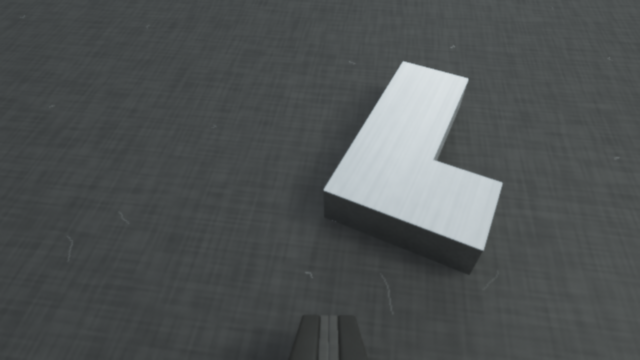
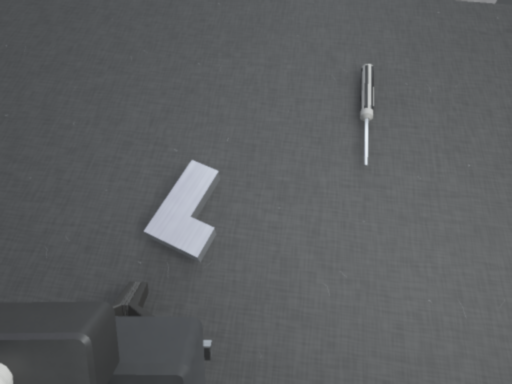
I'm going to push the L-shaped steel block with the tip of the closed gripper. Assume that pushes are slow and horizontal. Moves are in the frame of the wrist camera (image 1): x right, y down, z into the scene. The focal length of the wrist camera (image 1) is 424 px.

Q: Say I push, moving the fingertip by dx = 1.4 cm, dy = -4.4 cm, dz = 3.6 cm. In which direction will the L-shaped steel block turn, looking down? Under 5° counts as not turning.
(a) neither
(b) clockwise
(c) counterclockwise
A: b

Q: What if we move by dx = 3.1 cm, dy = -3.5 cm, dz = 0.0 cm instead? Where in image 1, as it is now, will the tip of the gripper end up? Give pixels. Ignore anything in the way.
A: (445, 205)

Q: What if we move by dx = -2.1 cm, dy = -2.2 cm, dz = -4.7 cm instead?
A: (204, 305)

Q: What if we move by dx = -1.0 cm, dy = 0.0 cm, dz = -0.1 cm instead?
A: (292, 335)

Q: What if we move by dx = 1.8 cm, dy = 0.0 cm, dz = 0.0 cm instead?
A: (396, 334)
